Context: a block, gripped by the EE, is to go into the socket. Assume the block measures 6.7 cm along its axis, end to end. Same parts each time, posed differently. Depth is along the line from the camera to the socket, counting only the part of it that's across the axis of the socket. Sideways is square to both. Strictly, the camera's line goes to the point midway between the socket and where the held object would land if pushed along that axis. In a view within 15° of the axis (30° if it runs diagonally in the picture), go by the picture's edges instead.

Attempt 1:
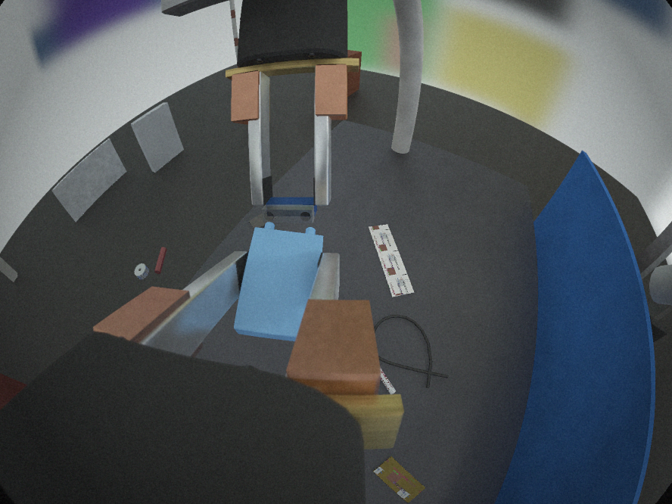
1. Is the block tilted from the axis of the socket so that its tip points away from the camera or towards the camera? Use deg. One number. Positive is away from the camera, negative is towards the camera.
-22
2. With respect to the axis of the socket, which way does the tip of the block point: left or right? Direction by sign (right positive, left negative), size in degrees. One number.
-13

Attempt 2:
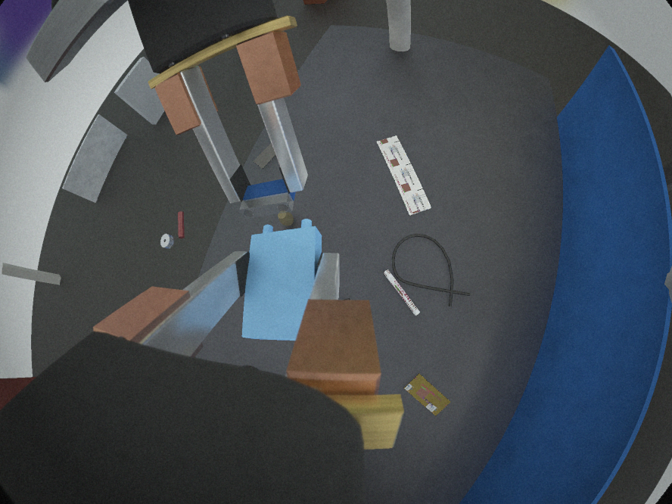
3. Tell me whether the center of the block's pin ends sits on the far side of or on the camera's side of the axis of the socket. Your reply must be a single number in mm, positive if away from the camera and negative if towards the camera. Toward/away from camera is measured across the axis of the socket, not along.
-8.1
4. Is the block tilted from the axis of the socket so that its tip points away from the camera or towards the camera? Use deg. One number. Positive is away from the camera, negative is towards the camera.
-8
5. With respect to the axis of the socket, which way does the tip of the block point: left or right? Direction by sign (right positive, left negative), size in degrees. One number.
-6

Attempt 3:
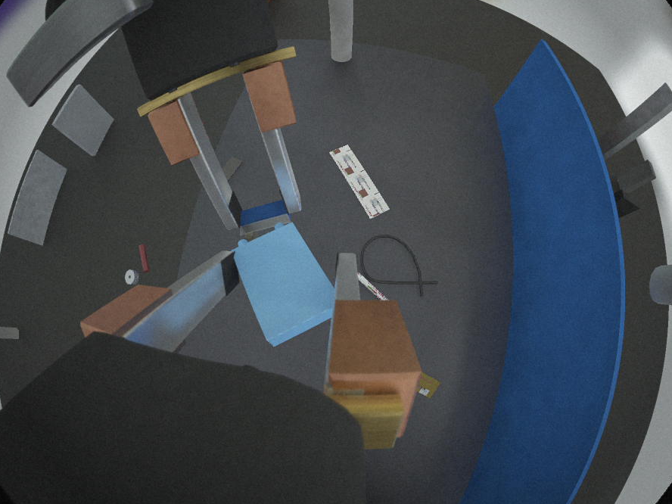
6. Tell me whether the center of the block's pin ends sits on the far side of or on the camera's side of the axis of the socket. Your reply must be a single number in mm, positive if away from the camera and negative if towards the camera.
-9.3
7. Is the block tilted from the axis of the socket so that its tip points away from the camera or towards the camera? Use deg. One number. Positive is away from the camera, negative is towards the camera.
7
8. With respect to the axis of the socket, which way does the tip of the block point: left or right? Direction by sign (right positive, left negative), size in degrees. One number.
-17

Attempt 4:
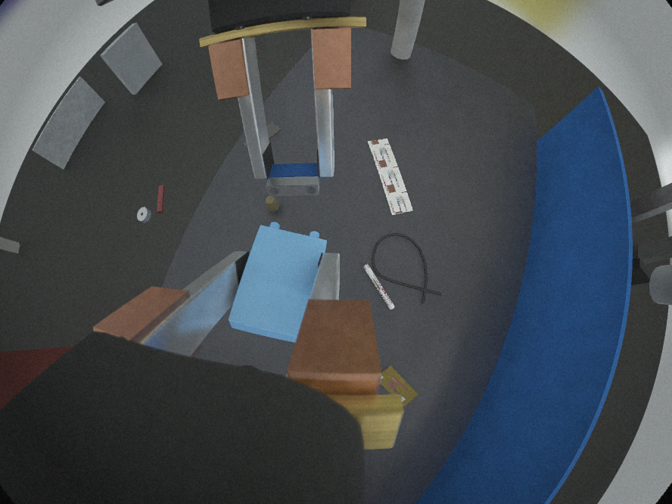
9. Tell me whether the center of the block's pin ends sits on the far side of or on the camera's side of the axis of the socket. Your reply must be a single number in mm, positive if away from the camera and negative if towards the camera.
5.2
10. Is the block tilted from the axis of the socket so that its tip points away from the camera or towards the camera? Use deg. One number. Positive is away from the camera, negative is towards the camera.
4
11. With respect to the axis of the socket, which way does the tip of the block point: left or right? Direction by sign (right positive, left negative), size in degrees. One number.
5

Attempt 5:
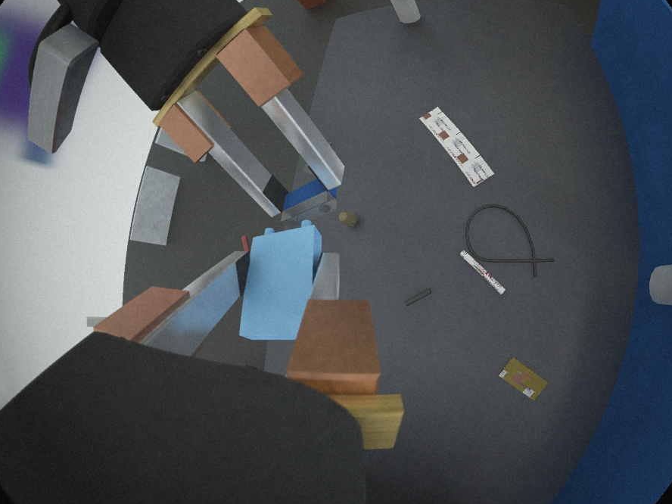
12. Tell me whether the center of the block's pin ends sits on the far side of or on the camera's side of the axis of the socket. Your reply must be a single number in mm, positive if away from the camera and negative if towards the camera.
8.6
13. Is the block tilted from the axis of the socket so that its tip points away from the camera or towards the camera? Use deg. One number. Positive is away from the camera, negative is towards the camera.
-1
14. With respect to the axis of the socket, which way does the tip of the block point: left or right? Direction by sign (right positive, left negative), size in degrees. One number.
-2
